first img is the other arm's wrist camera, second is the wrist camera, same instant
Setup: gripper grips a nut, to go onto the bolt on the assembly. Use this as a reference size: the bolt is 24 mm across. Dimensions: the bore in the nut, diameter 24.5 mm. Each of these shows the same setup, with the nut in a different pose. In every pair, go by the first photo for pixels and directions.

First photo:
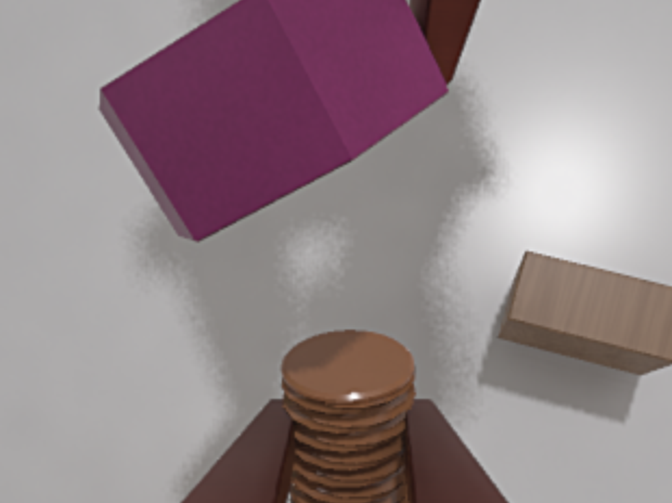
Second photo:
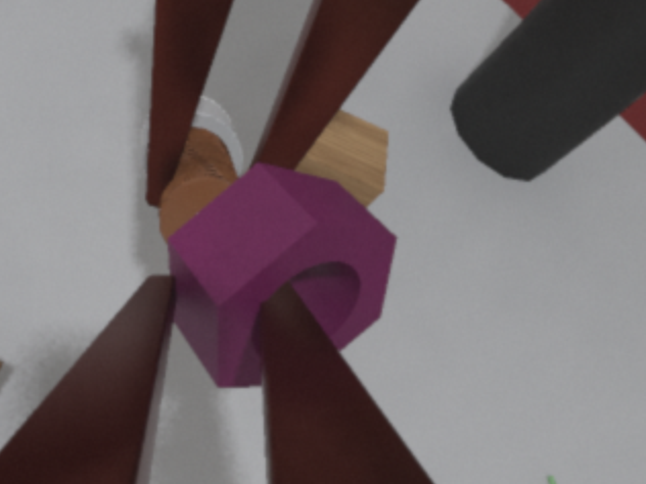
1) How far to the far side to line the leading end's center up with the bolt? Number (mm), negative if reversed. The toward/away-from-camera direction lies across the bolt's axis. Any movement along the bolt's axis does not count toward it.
9.2

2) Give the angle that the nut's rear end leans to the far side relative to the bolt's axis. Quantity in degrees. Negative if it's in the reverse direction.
11

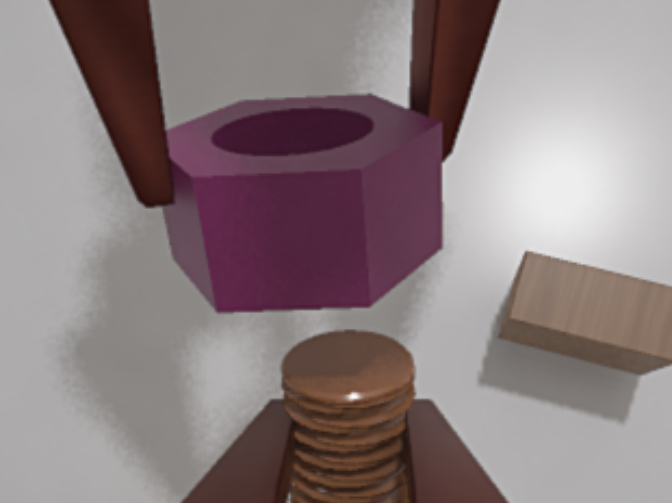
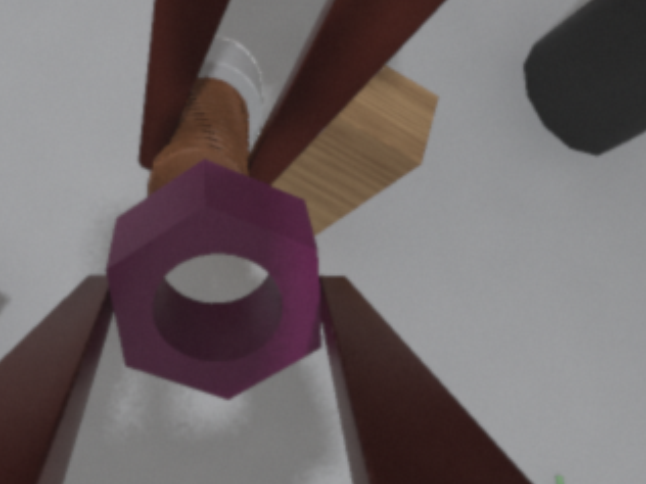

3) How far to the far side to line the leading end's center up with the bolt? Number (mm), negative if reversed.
-2.8

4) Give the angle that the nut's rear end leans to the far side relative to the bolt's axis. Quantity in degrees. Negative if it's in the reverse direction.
-1

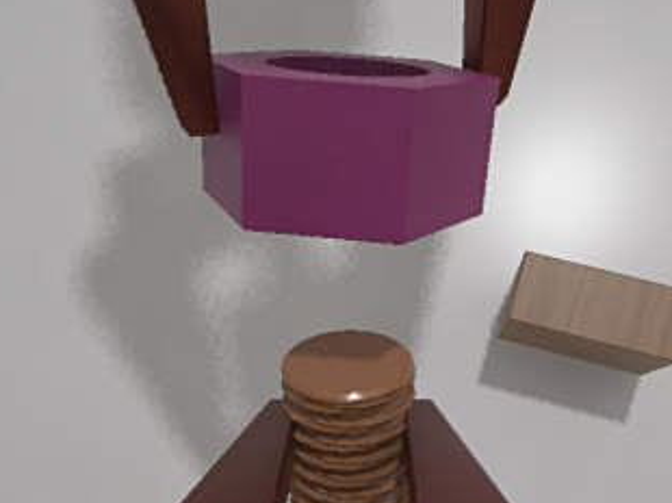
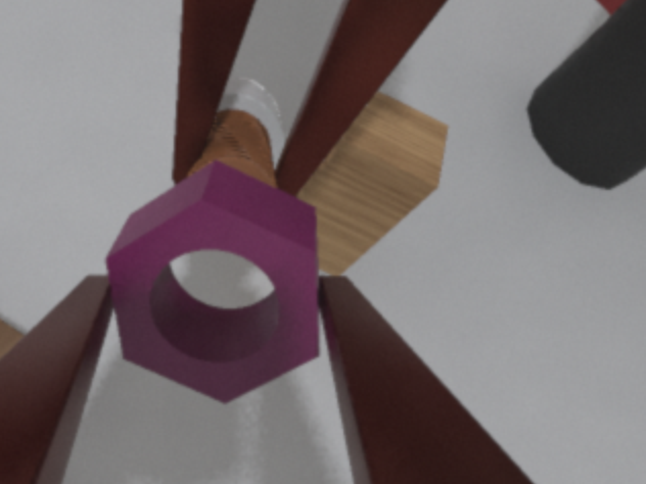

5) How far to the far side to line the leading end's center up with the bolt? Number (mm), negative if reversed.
-2.4

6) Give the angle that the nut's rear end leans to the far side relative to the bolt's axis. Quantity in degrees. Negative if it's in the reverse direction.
5

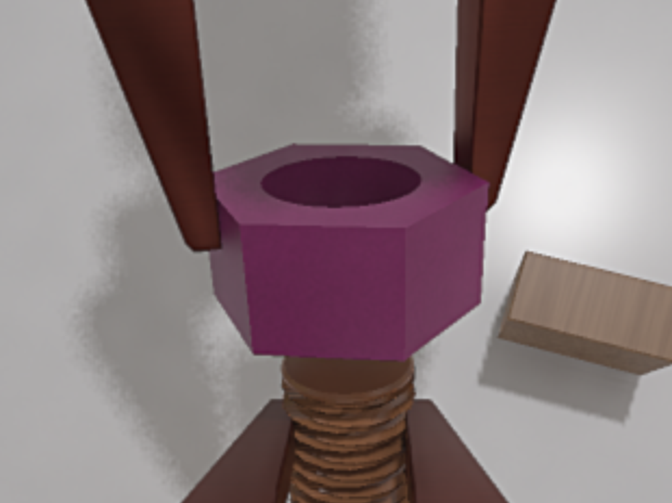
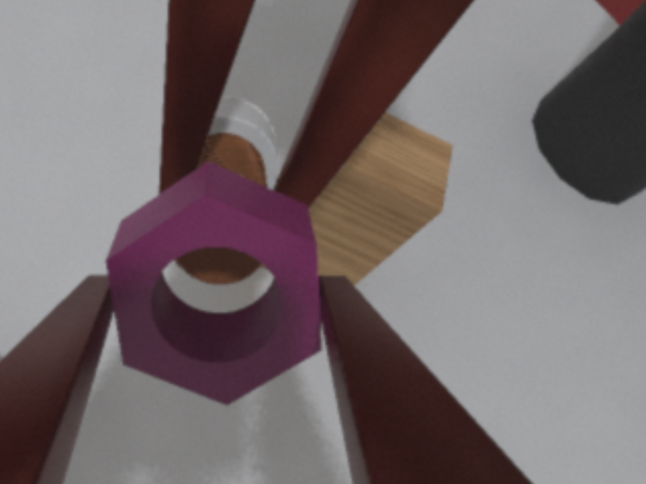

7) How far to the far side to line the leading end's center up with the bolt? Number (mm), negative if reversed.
0.0

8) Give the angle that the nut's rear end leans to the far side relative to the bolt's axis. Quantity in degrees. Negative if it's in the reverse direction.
0

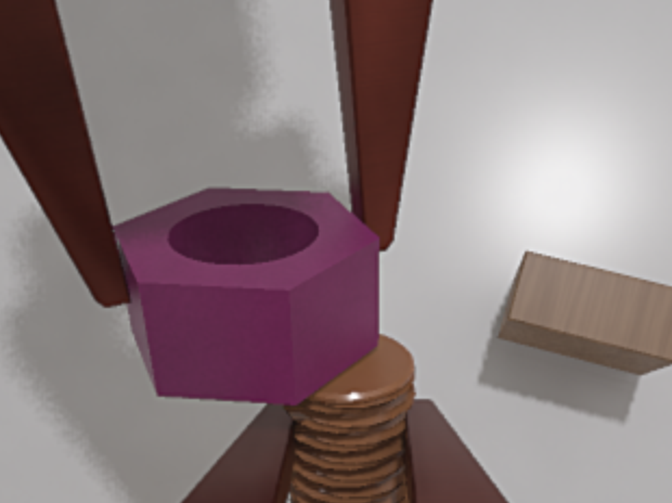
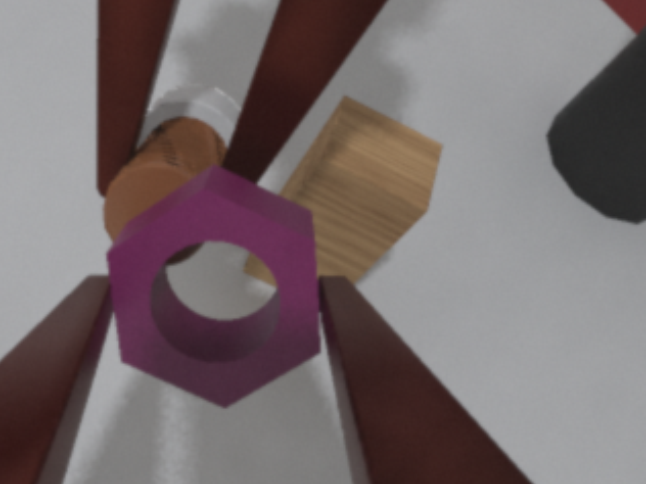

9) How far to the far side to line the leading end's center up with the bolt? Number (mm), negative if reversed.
-6.8

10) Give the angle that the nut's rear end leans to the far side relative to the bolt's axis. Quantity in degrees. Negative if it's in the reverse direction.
-2
